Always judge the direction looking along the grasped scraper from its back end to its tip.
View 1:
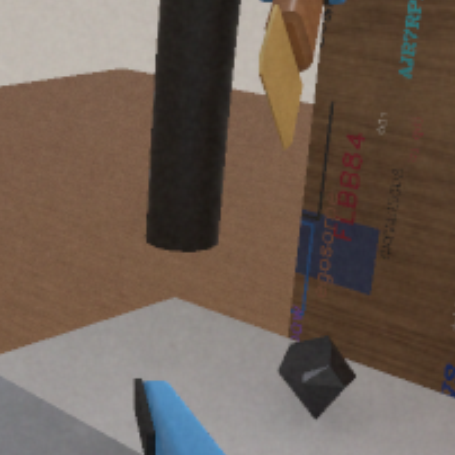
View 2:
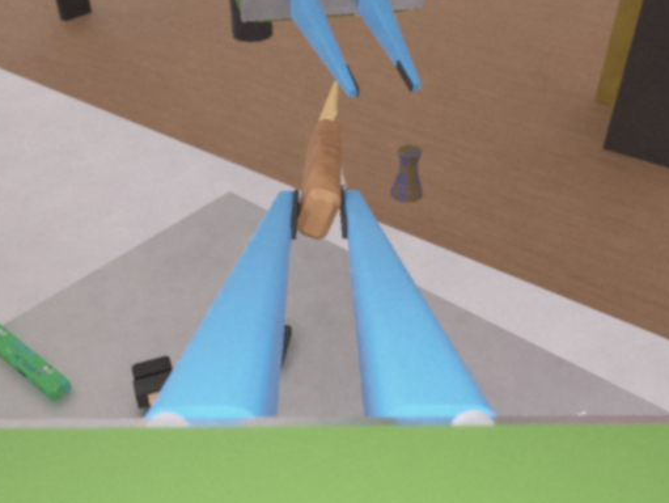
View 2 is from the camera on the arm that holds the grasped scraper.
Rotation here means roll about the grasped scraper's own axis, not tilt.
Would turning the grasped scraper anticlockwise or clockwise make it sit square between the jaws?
anticlockwise
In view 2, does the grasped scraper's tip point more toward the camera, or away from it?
away
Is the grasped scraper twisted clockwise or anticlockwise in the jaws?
clockwise
